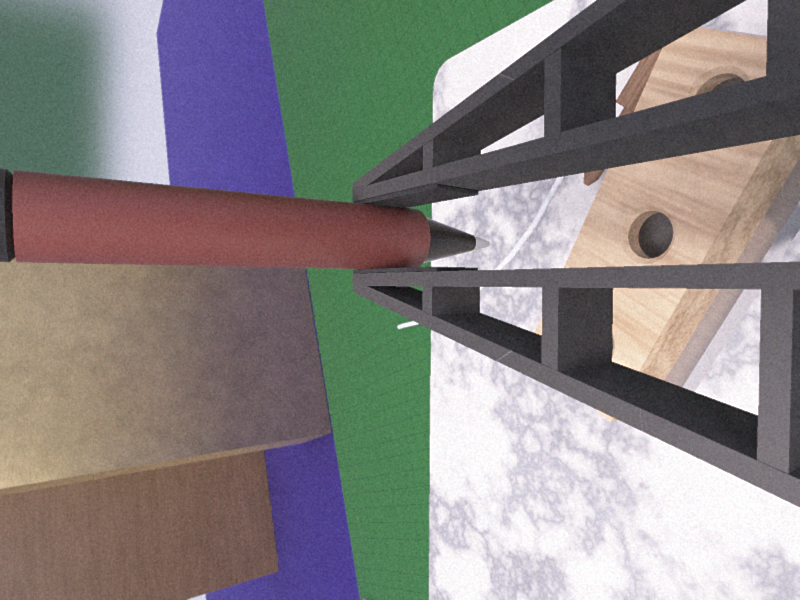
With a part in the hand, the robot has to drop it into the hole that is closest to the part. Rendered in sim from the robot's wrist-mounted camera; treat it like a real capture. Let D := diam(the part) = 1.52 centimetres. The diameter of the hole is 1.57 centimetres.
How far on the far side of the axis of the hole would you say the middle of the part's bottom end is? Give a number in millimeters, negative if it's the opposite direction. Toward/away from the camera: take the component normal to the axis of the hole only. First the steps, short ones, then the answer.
Leading end at (488, 243), hole at (646, 234)
Gap along the axis ≈ 61.8 mm
Pushed straight in, it lands at (623, 251)
Its miss has a component of 20.6 px away from the camera
Scale that way ≈ 2.74 px/mm
Offset = 20.6 / 2.74 = 7.5 mm
Answer: +7.5
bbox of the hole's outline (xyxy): [625, 210, 669, 258]
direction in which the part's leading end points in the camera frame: [0.84, -0.01, 0.55]
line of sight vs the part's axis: 48°
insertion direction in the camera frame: [0.84, -0.01, 0.55]
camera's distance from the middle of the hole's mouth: 19.1 cm
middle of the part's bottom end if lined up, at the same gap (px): (509, 222)
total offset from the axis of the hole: 9.8 mm
